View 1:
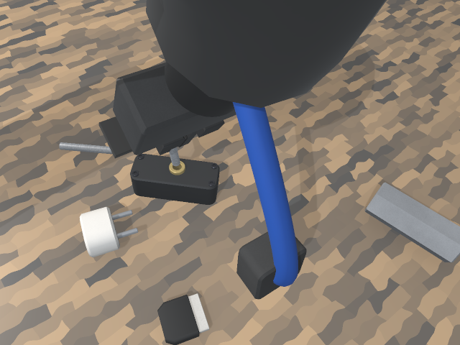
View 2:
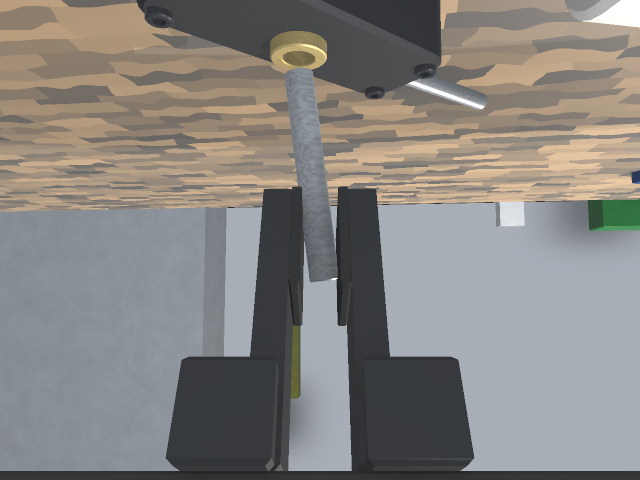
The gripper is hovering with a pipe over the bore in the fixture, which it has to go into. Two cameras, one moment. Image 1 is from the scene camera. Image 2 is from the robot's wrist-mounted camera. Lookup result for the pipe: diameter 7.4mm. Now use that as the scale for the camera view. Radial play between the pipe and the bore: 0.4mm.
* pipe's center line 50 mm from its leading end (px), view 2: x=322, y=265
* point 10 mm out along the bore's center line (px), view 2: x=298, y=96
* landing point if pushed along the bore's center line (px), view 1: x=176, y=165
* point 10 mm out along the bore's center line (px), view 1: x=176, y=159
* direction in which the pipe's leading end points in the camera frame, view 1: [0.03, 0.54, 0.84]

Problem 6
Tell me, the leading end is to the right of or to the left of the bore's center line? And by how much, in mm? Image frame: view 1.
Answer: left, 0.7 mm

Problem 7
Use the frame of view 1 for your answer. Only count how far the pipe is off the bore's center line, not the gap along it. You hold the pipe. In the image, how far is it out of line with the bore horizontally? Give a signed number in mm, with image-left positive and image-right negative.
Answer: +0.7 mm
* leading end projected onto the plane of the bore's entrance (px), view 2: x=298, y=62
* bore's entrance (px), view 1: x=177, y=166
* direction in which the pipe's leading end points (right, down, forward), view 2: [-0.12, -0.99, 0.09]
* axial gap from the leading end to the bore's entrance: 3.3 mm
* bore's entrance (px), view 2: x=298, y=59
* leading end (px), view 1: x=176, y=162

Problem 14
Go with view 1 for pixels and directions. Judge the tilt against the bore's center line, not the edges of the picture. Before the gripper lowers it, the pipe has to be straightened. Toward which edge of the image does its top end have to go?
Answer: Right
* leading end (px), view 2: x=298, y=74
